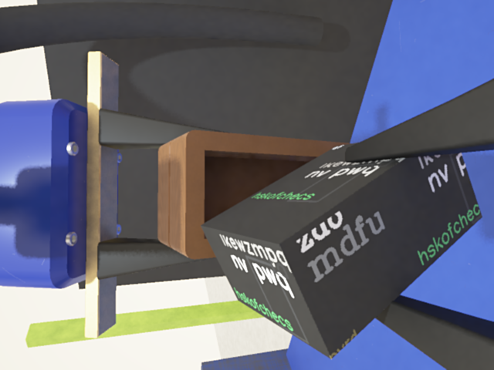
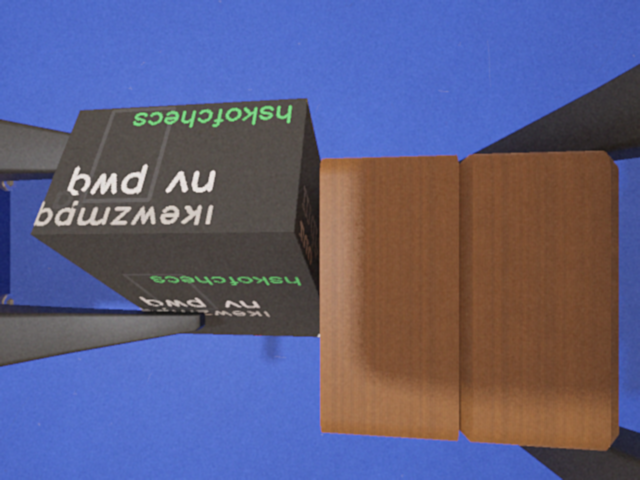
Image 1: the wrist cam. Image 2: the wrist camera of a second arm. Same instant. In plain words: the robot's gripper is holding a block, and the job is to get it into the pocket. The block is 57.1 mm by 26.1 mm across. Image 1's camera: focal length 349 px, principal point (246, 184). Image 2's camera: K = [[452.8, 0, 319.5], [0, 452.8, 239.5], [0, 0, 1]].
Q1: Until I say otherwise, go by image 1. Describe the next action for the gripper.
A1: Twist the block 27.3 degrees clockwise, as seen from its rear end. Move the block 7.5 mm up in the image. Then guide it straight in.

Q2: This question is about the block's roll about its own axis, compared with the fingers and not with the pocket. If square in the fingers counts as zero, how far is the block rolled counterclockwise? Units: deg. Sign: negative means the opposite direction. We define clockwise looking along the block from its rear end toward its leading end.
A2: 27.3
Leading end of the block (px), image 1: (290, 217)
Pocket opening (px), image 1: (284, 194)
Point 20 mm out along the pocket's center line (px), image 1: (322, 194)
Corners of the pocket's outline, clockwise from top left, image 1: (204, 150), (349, 158), (349, 230), (204, 238)
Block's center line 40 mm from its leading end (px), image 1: (388, 227)
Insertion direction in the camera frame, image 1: [-0.45, 0.02, 0.89]
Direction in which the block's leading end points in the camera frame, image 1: [-0.45, 0.02, 0.89]
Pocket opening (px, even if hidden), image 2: (344, 276)
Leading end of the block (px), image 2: (324, 241)
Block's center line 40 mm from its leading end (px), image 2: (149, 242)
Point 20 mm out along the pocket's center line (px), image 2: (253, 275)
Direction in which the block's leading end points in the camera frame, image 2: [0.99, -0.01, -0.15]
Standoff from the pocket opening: 4.2 mm
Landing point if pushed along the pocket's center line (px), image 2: (344, 241)
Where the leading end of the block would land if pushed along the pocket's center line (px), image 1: (283, 216)

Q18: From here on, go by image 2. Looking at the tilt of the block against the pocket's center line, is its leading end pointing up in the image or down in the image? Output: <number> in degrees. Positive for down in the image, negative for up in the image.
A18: -0.4

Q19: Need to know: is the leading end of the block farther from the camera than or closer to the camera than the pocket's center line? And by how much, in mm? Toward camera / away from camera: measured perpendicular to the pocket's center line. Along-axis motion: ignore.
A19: Closer, 0.8 mm
